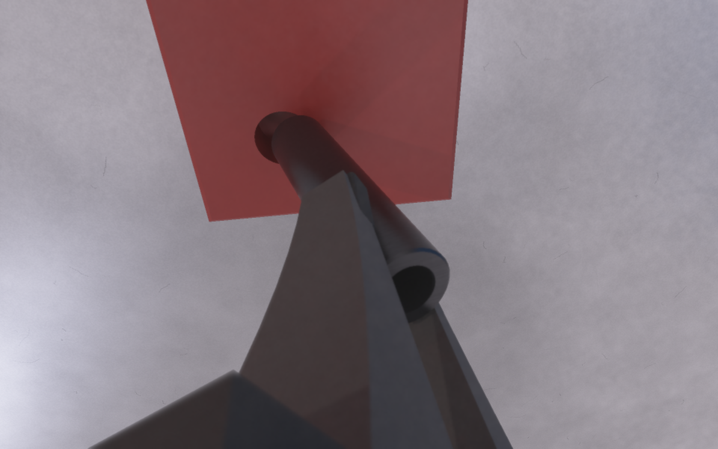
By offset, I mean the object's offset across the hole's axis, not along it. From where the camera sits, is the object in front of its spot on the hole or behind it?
in front
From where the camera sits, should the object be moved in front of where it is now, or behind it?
behind
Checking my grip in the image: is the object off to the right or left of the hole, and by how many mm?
Right, 5 mm
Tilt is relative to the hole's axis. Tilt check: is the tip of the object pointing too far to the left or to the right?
left
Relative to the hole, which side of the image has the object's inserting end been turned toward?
Left
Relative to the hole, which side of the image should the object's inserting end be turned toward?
Right
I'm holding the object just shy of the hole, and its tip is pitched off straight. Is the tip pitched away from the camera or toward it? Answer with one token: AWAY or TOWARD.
AWAY
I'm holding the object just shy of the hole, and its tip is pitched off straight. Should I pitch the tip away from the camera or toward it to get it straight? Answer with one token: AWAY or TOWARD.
TOWARD
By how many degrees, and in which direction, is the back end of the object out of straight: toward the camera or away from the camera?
7°, toward the camera
